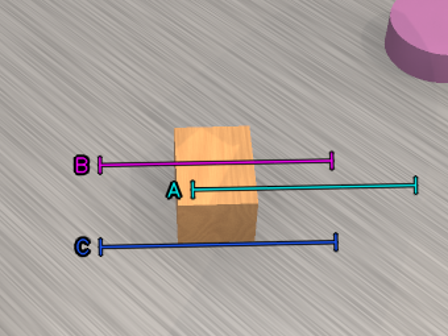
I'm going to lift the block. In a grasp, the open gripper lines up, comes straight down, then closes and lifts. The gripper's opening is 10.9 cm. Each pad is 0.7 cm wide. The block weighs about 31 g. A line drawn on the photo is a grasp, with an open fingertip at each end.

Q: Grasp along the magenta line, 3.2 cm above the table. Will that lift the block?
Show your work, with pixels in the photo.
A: Open fingertips: (100, 165) and (331, 160)
Way in: clear.
Between the pads: nothing. They close 0.3 cm short of it.
Answer: No.
